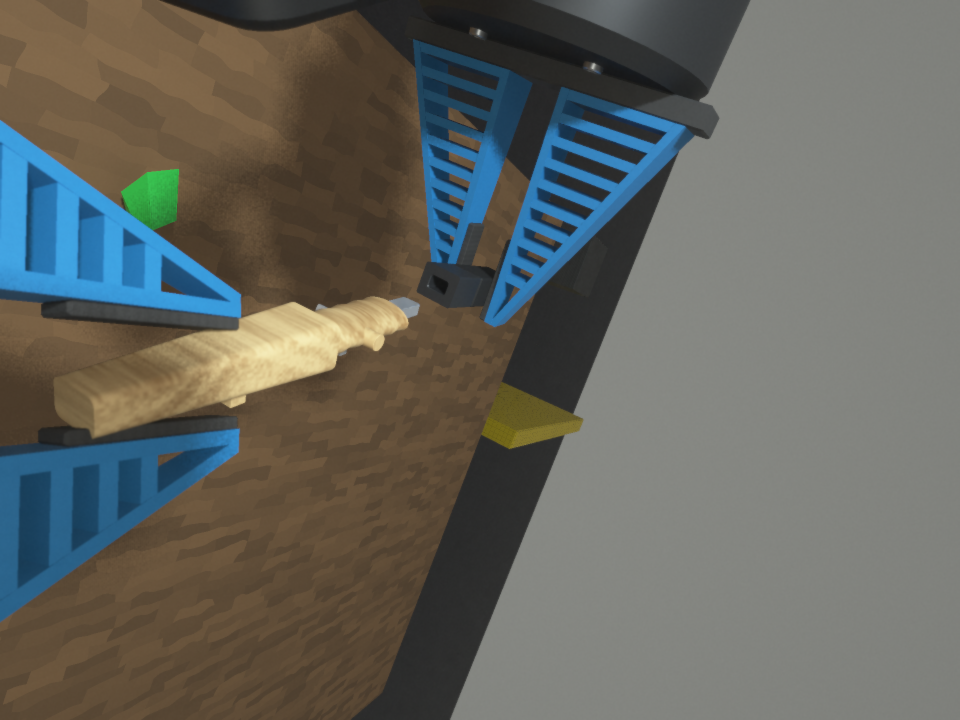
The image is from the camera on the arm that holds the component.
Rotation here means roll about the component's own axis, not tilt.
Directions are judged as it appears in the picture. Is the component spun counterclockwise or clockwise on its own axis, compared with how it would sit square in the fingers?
Clockwise
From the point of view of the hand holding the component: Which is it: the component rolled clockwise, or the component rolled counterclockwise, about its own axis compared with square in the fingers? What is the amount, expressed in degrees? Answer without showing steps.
25 deg clockwise
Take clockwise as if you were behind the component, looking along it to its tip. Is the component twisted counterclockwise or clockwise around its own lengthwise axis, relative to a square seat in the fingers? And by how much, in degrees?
25 deg clockwise
